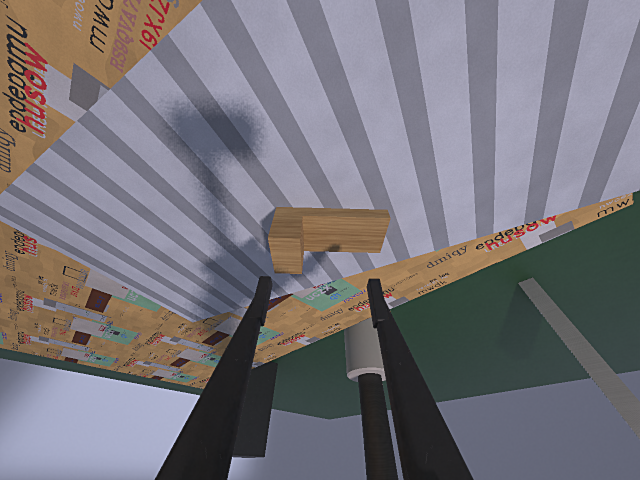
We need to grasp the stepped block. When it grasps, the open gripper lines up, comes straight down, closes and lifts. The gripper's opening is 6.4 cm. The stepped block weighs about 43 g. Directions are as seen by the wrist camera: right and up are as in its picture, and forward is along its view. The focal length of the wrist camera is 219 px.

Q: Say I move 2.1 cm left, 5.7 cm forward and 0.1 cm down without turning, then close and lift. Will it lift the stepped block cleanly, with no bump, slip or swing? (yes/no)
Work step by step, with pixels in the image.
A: Open fingertips: (263, 270) and (332, 272)
Their height above the table: 2.6 cm
Way in: clear.
Between the pads: nothing. They close 0.9 cm to the side of it.
Answer: no

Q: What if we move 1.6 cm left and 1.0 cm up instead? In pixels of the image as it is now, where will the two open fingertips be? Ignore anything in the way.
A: (248, 265) and (343, 267)

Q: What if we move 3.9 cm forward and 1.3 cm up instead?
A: (282, 256) and (357, 258)

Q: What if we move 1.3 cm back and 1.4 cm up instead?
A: (267, 261) and (371, 263)

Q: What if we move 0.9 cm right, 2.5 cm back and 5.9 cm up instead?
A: (278, 182) and (393, 184)

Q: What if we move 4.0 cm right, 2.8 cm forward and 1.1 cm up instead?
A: (330, 259) and (410, 261)

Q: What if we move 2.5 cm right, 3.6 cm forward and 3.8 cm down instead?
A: (311, 317) and (388, 319)
